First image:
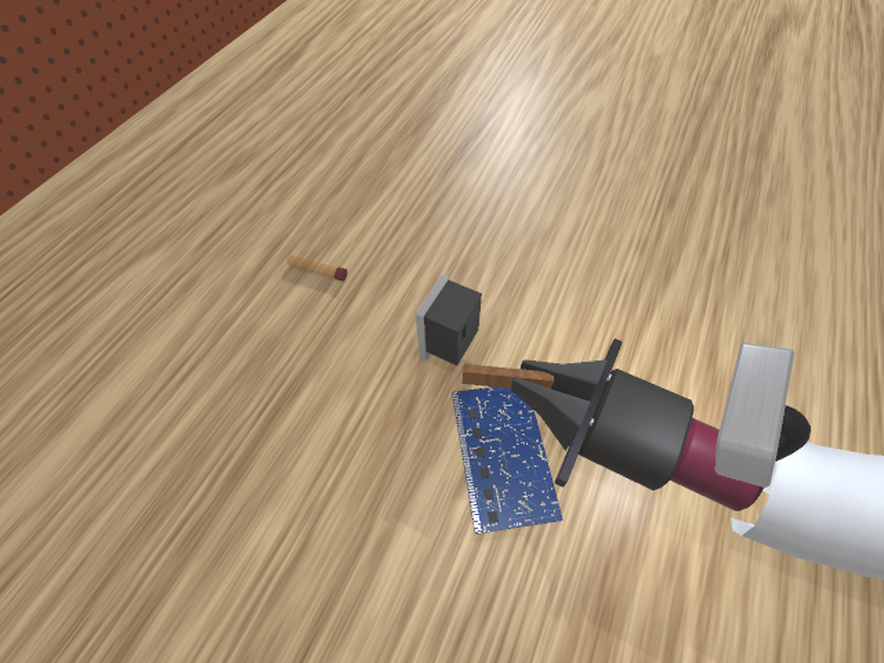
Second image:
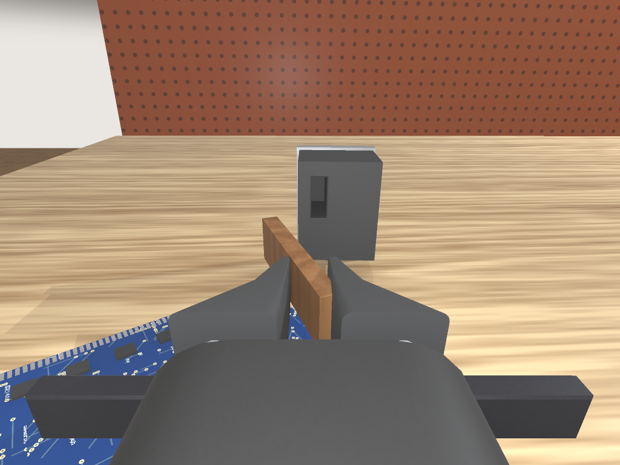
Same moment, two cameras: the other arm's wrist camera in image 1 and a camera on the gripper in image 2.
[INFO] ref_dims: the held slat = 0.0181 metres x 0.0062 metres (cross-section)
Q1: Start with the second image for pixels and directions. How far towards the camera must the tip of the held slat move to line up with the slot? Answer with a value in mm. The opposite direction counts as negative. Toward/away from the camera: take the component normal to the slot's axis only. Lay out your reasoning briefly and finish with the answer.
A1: The second image: tip at (270, 237), slot at (319, 198)
The first image: tip at (463, 373), slot at (464, 334)
Let g be the gap along the axis, d the offset away from the second image's camera, and s the offset to the right in the second image
s ≈ -18.9 mm
In the second image it looks 14.5 mm out along the axis: 0.31 g + 0.93 d + 0.18 s = 14.5
In the first image it looks 10.1 mm out along the axis: 0.98 g + 0.18 d + 0.13 s = 10.1
Solving: g = 9.9 mm, d = 16.0 mm
=> 16.0
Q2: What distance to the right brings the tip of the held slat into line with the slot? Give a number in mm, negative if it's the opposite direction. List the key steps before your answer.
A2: Tip at (270, 237), slot at (319, 198)
Gap along the axis ≈ 9.9 mm
Pushed straight in, it lands at (272, 228)
Its miss has a component of 43.3 px to the left
Scale that way ≈ 2.29 px/mm
Offset = 43.3 / 2.29 = 18.9 mm
=> 18.9
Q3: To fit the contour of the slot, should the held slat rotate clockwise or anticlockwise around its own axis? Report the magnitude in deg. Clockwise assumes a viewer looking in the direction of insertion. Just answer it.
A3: clockwise, 1°
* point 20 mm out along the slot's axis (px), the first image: (490, 346)
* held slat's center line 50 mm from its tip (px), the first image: (536, 381)
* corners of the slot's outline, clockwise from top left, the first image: (466, 323), (465, 338), (461, 345), (462, 330)
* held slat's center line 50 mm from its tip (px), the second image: (316, 302)
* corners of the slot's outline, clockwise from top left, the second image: (311, 177), (327, 177), (326, 218), (311, 218)
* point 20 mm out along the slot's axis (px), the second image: (320, 214)
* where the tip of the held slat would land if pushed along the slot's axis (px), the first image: (450, 367)
